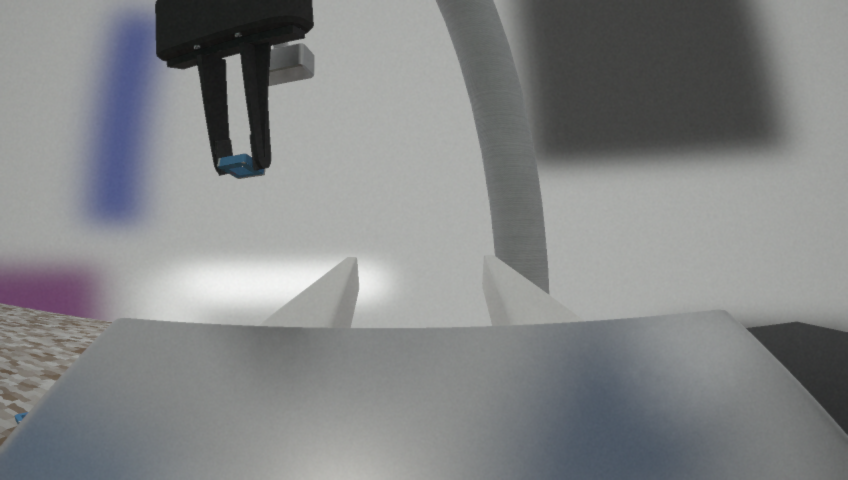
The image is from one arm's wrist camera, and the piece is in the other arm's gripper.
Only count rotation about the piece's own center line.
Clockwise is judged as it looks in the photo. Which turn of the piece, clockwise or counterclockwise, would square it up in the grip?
clockwise
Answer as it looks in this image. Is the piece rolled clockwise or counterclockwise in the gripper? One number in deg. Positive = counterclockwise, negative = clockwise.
6
